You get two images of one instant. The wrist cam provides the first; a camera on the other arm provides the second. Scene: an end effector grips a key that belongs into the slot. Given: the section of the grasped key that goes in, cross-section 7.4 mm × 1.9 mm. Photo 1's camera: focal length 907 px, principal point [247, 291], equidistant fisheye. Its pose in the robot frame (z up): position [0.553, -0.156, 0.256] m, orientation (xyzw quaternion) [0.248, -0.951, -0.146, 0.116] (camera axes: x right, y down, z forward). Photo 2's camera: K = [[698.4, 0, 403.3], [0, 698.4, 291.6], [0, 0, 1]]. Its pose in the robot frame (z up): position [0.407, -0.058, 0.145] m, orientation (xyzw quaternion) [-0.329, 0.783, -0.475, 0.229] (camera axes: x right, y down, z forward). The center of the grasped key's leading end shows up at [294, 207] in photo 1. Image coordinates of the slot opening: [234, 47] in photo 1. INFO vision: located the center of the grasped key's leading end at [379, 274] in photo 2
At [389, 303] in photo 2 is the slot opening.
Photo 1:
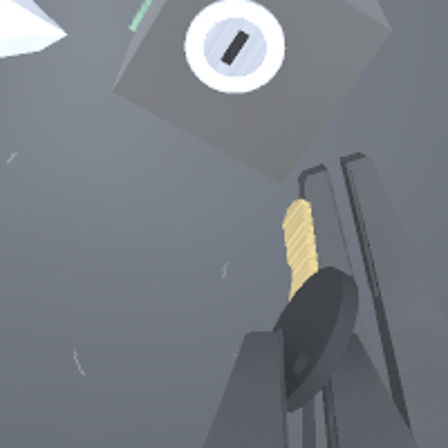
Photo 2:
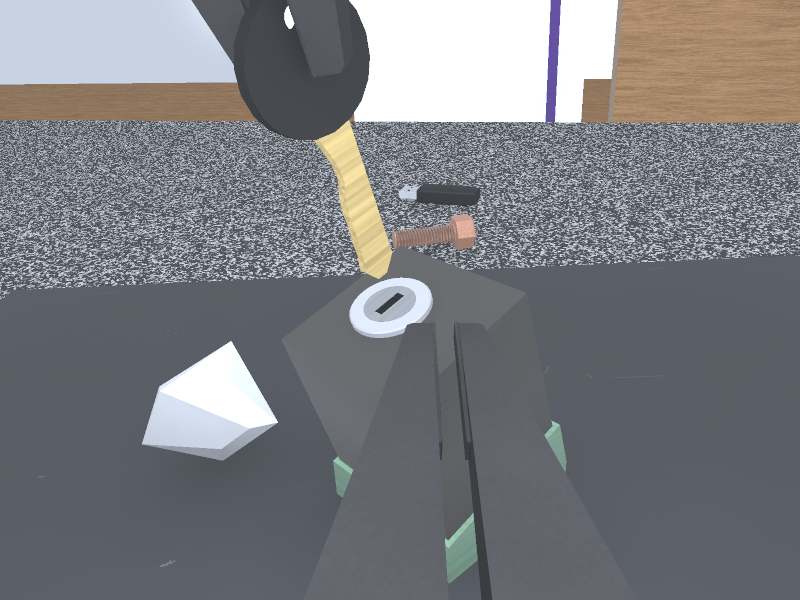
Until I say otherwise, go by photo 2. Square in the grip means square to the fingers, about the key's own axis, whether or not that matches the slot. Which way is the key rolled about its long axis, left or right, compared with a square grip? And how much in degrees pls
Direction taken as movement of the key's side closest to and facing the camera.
Left, 32°
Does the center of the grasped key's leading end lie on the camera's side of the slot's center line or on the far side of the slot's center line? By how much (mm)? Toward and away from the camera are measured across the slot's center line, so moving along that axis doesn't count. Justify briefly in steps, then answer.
Photo 2: tip at [379, 274], slot at [389, 303]
Photo 1: tip at [294, 207], slot at [234, 47]
Let g be the gap along the axis, d the offset away from photo 2's camera, and s the offset to the right in photo 2
s ≈ 0.0 mm
In photo 2 it looks 5.9 mm out along the axis: 0.8 g + 0.6 d = 5.9
In photo 1 it looks 30.4 mm out along the axis: 0.32 g - 0.83 d - 0.46 s = 30.4
Solving: g = 27.0 mm, d = -26.2 mm
Final answer: Camera's side, 26.2 mm
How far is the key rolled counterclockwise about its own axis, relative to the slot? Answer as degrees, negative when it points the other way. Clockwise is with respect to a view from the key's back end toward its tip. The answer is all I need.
0
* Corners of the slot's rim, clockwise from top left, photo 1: [239, 29], [250, 35], [230, 65], [219, 60]
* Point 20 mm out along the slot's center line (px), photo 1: [233, 81]
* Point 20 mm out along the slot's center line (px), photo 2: [366, 237]
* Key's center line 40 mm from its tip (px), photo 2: [310, 77]
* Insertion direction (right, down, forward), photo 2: [0.25, 0.77, 0.59]
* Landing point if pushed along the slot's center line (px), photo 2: [413, 372]
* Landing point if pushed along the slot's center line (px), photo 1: [289, 149]
